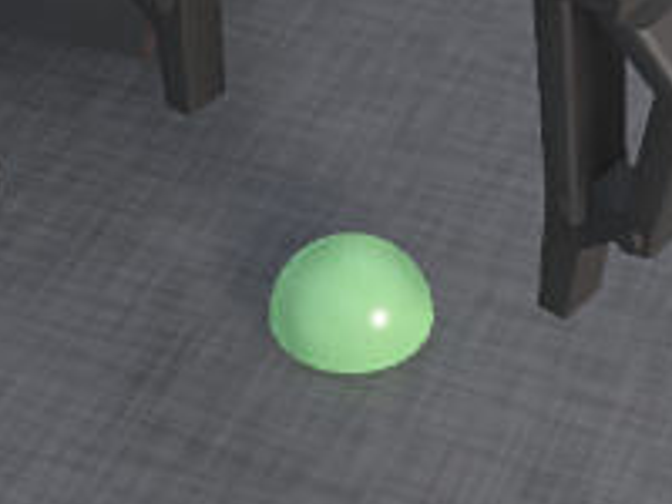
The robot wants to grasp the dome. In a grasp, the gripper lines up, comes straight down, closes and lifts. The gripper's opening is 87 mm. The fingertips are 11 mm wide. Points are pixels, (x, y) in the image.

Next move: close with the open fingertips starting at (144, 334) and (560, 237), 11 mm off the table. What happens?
It slips out of the fingers as they lift.
